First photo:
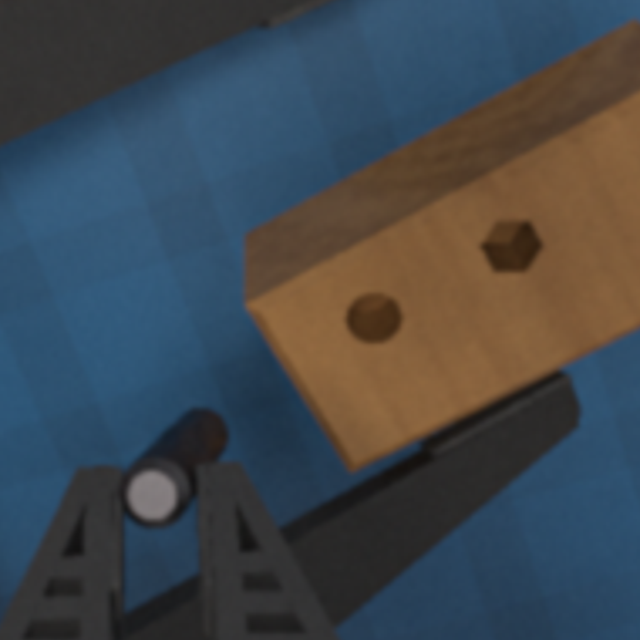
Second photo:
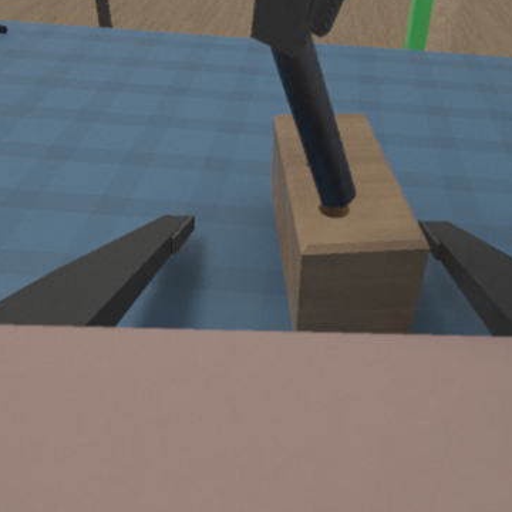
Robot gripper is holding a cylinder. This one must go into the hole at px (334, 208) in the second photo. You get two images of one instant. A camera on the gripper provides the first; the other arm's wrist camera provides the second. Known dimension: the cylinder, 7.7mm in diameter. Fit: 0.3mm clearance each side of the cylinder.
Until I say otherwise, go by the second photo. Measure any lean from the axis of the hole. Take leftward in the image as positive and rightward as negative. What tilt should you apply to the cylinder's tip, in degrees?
19.4°
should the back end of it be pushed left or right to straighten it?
right
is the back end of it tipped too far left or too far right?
left
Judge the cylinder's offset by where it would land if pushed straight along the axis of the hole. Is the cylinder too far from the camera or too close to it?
Too close to the camera, by 26.2 mm.
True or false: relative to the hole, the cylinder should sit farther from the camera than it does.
True
